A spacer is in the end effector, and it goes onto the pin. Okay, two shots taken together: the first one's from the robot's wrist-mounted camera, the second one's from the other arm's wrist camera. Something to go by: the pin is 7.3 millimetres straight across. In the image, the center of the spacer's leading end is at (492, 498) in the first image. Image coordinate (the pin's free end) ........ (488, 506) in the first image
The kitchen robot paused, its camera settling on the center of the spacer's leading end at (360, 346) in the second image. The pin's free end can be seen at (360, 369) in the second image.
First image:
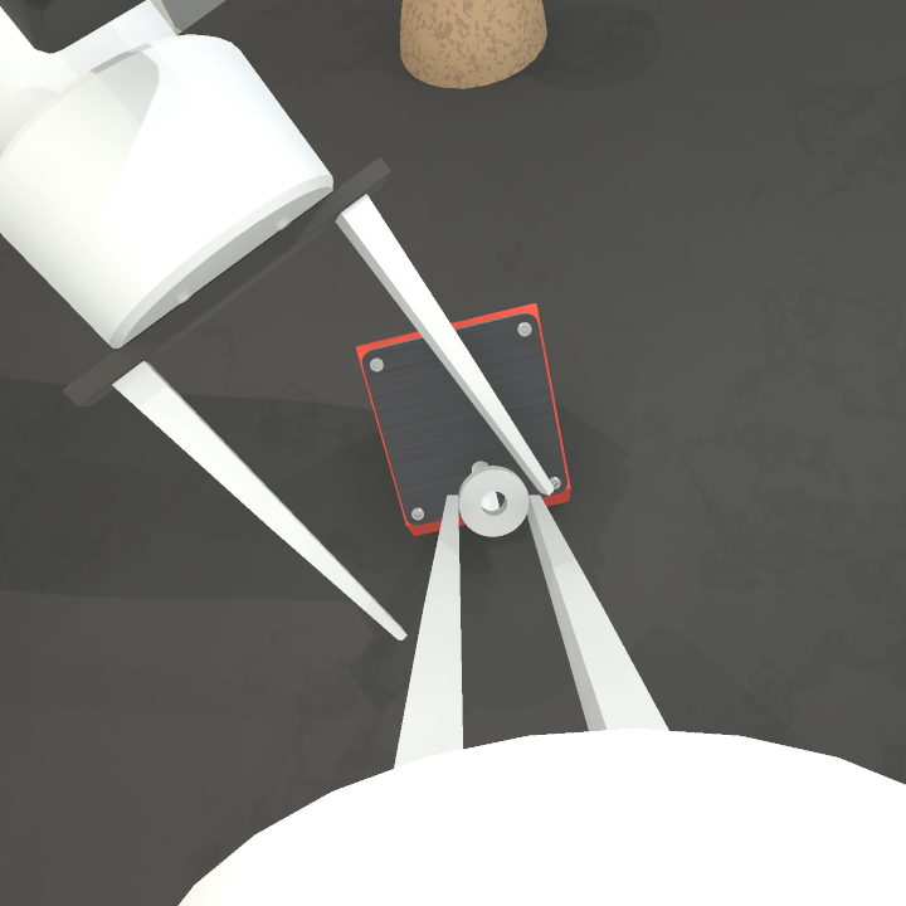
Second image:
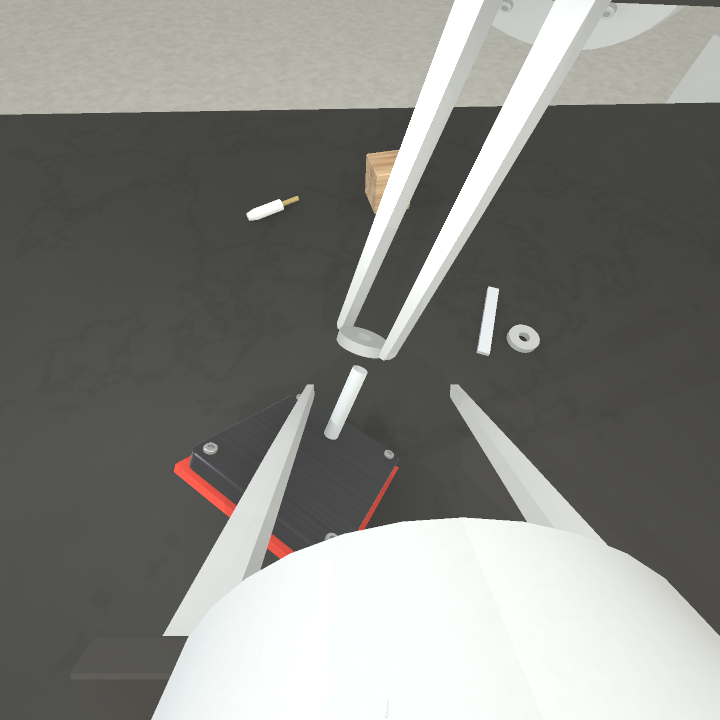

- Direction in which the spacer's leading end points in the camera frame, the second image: [-0.31, 0.87, 0.38]
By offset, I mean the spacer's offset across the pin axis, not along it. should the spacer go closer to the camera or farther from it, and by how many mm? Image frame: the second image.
farther from the camera, 6.9 mm
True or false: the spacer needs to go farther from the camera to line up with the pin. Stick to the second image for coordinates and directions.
True
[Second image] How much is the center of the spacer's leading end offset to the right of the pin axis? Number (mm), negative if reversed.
-3.9
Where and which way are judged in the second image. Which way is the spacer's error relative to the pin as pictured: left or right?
Left
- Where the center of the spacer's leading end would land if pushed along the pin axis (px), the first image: (488, 484)
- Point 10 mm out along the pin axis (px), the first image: (490, 519)
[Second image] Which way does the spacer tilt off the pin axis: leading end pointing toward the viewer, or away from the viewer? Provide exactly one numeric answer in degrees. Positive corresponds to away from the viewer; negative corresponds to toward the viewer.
+1.1
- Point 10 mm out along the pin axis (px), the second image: (368, 350)
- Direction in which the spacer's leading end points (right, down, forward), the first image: [-0.08, -0.24, 0.97]
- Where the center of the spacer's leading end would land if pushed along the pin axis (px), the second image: (349, 371)
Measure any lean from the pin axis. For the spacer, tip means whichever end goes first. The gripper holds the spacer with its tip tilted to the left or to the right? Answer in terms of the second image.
The tip is tilted to the right.
